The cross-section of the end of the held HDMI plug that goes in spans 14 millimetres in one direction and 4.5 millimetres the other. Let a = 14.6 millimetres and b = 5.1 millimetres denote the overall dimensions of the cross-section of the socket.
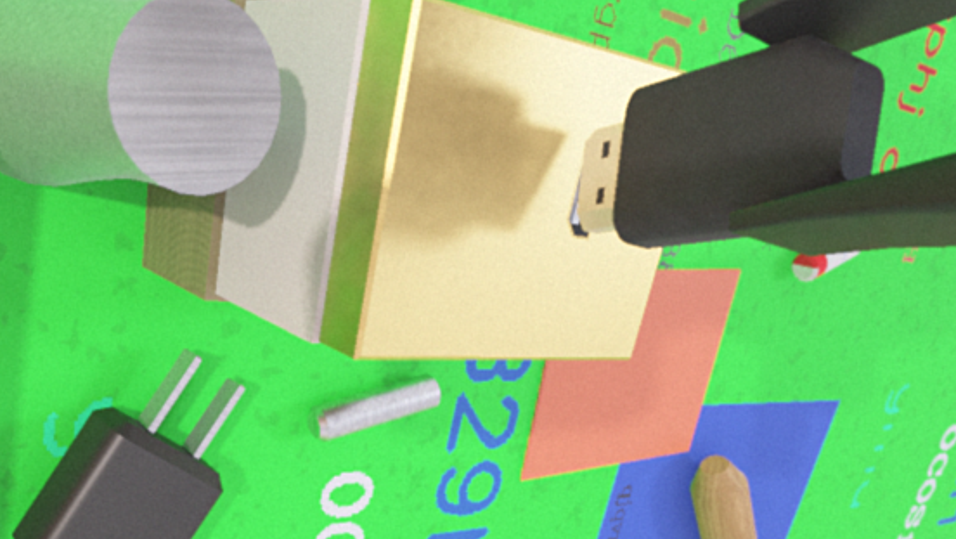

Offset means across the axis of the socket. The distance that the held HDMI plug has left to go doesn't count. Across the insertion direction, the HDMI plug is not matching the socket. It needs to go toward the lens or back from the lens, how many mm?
Back from the lens, 5.3 mm.

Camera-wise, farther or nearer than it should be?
Nearer

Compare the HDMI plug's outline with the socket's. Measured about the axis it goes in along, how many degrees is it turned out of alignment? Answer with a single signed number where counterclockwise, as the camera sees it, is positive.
-5 degrees

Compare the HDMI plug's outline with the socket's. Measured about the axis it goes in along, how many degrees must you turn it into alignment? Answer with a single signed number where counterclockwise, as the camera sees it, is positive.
+5 degrees

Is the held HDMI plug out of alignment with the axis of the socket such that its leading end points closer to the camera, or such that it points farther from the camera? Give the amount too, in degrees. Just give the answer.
farther, 3°

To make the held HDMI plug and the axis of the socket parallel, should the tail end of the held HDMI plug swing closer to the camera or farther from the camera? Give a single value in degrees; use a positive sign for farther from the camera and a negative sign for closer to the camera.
3

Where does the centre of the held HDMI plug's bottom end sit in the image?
(590, 181)

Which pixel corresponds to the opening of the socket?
(588, 186)

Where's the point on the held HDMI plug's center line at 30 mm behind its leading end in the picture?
(795, 137)

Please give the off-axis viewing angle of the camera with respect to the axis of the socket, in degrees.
48°

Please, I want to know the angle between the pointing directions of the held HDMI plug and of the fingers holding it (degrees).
6°

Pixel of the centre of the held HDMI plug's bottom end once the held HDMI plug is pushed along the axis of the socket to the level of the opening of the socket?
(565, 177)

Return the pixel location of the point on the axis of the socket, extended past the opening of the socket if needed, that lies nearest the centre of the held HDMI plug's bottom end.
(613, 190)
